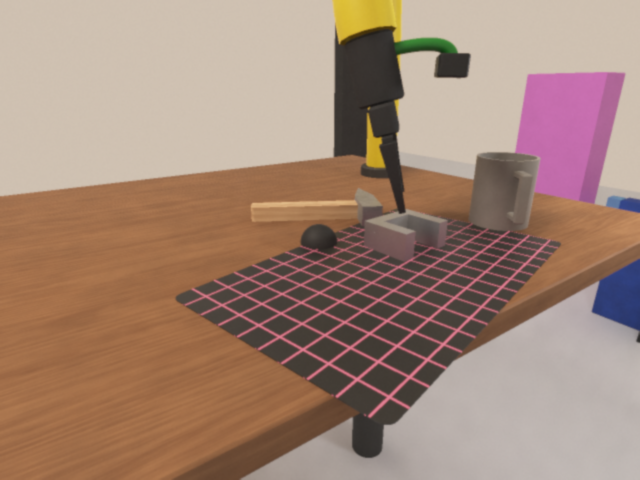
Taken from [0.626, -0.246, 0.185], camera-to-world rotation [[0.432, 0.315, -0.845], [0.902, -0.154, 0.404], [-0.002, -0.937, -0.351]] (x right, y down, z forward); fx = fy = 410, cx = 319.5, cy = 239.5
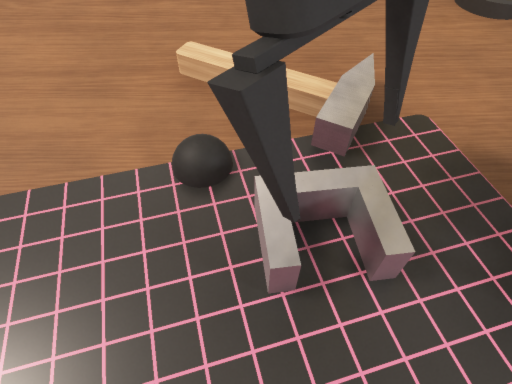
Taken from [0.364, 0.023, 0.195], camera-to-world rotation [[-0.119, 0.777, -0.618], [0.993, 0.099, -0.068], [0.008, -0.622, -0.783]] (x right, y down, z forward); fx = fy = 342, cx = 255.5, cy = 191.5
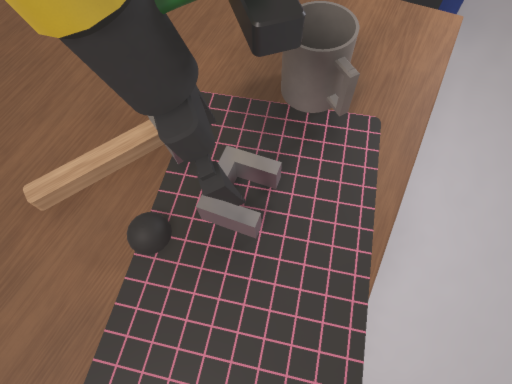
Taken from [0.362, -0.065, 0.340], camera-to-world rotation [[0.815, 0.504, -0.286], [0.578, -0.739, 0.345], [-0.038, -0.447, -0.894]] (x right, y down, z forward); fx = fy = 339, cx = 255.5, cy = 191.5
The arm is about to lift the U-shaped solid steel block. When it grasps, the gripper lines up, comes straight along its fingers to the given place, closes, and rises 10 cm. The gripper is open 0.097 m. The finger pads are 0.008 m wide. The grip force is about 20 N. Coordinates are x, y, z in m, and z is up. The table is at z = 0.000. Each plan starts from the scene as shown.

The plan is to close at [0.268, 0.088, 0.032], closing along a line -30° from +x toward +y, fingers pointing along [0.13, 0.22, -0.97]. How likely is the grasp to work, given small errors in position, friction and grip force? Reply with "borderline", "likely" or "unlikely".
unlikely

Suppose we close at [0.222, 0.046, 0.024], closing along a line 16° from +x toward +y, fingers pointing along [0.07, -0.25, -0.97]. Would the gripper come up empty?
No

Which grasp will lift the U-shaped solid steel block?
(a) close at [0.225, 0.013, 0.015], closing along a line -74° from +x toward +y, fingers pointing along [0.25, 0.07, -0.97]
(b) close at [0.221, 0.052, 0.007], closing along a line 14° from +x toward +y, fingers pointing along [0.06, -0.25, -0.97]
(b)
